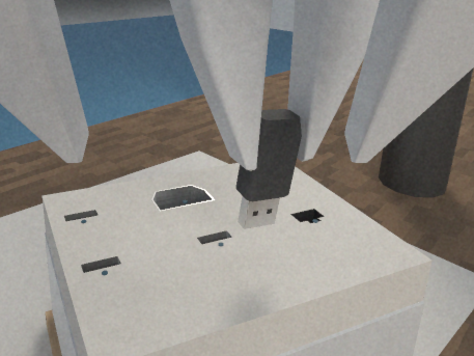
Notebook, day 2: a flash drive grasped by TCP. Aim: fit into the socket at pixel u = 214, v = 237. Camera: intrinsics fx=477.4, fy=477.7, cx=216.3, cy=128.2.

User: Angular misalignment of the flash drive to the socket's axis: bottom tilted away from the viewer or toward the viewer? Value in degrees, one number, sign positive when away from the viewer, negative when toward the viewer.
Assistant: 2
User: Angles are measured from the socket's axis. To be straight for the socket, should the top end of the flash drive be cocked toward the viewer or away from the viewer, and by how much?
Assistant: Away from the viewer, 2°
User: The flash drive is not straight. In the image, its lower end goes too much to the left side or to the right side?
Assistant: left
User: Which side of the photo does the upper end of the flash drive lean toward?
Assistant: The right.
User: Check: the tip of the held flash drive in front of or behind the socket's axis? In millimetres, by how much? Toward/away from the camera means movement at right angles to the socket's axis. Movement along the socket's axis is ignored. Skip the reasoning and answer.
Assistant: 10.3 mm in front
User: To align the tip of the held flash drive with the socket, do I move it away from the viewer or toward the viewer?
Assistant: away
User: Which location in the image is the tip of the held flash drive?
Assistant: [256, 223]
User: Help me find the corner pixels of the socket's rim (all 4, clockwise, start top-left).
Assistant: [196, 237], [226, 230], [232, 237], [201, 244]
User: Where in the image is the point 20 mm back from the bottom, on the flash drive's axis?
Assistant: [266, 170]
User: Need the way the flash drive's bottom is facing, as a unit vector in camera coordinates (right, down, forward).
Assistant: [-0.13, 0.91, 0.39]
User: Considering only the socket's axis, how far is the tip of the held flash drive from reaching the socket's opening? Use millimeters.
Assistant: 13.2 mm
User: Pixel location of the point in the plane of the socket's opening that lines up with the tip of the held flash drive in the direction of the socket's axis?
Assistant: [253, 256]
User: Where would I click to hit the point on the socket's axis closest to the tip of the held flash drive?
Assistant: [215, 205]
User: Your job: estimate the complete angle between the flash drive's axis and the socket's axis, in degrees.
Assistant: 6
